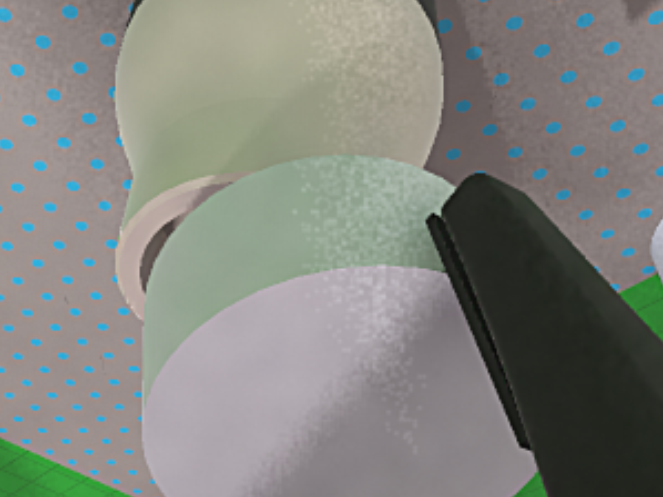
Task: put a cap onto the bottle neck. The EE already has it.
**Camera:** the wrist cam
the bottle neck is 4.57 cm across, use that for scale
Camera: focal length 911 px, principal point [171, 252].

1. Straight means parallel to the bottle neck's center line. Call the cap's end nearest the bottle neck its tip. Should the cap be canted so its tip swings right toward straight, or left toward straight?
Right

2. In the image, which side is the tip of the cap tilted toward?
Left

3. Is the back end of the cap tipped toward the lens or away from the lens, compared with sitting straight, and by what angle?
Toward the lens, 11°

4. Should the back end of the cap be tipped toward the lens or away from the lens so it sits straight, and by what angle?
Away from the lens, 11°

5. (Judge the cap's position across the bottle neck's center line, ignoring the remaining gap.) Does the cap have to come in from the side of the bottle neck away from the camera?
No

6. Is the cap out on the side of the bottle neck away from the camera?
No
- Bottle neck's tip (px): [258, 285]
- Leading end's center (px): [323, 309]
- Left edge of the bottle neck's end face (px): [120, 277]
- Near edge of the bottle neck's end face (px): [260, 181]
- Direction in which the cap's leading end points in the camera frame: [-0.01, -0.59, 0.81]
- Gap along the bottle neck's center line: 9.3 mm
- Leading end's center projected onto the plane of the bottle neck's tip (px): [324, 261]
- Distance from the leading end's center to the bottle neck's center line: 11.6 mm
